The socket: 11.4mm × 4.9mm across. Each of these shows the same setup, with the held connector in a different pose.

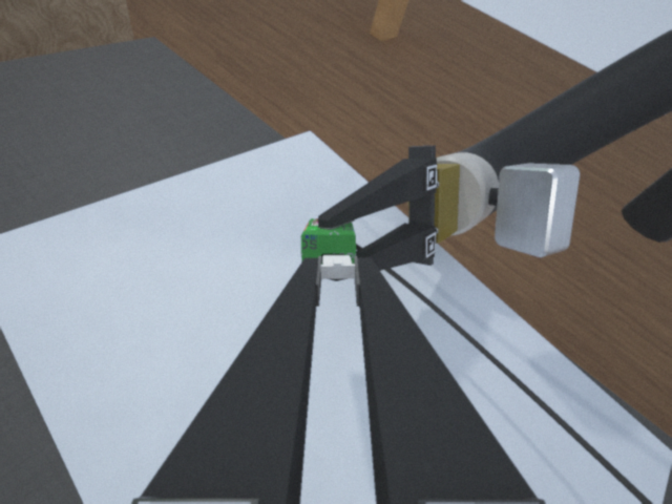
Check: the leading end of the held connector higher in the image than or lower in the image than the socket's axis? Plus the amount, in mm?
Higher, 4.9 mm

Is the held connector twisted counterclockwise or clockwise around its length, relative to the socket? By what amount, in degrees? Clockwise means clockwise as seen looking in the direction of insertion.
0.0 degrees

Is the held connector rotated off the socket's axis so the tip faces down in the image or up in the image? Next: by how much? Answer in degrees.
0.0 degrees

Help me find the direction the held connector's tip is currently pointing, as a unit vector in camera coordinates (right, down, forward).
[-0.04, -0.23, 0.97]

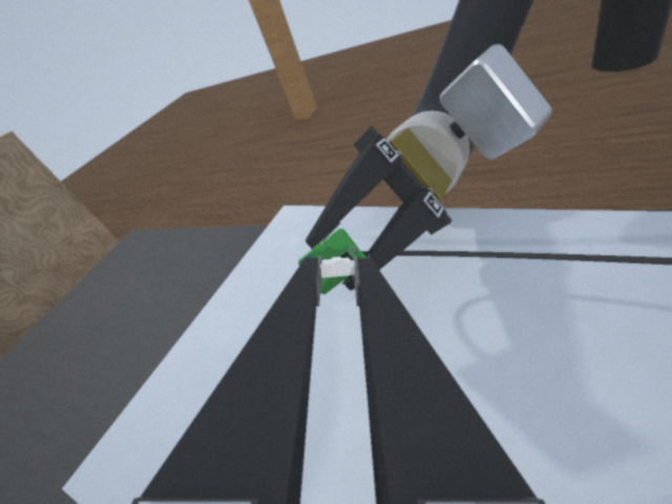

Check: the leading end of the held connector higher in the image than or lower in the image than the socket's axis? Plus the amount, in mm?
Higher, 0.5 mm

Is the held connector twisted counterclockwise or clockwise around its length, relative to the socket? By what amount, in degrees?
Clockwise, 32.9 degrees

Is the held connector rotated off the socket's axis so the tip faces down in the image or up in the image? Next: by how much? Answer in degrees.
Up, 1.7 degrees

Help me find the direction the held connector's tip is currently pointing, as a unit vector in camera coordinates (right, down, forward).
[-0.05, -0.08, 1.00]
